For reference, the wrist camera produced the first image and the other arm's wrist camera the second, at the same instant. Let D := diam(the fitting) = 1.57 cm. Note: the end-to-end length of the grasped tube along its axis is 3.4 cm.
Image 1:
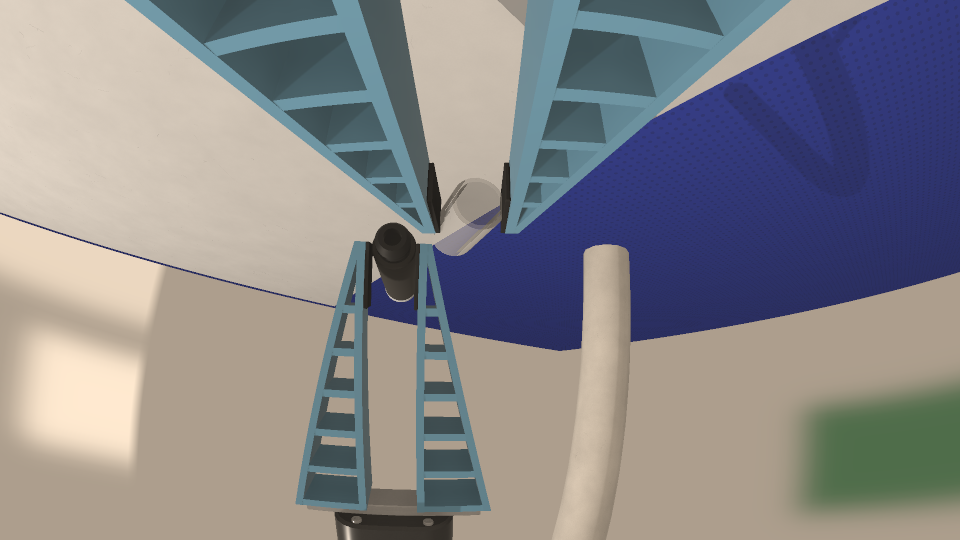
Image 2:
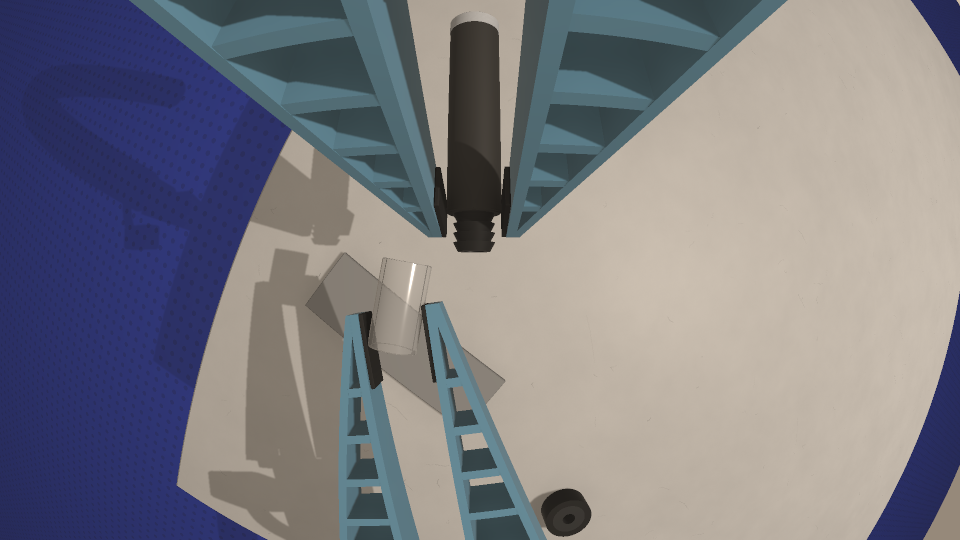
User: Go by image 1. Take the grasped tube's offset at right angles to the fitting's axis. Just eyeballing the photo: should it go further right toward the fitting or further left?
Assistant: It should go further left.

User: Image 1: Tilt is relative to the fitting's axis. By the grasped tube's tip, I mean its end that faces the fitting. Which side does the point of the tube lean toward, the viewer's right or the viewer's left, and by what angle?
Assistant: The viewer's left, 11°

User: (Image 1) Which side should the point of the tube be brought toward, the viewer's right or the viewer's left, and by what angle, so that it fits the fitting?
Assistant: The viewer's right, 11°
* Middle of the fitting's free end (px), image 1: (392, 236)
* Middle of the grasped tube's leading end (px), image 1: (452, 234)
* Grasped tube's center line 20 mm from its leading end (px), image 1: (467, 217)
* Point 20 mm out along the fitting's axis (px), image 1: (389, 219)
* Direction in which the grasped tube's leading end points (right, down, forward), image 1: [-0.33, 0.23, 0.92]
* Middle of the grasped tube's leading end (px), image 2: (407, 261)
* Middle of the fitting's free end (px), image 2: (474, 251)
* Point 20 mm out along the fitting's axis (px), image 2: (474, 305)
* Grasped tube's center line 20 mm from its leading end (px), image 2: (397, 313)
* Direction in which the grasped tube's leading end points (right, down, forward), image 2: [0.18, -0.98, 0.03]
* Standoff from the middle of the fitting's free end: 3.7 mm
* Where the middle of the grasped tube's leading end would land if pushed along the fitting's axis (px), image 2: (407, 252)
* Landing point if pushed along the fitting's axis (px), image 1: (452, 236)
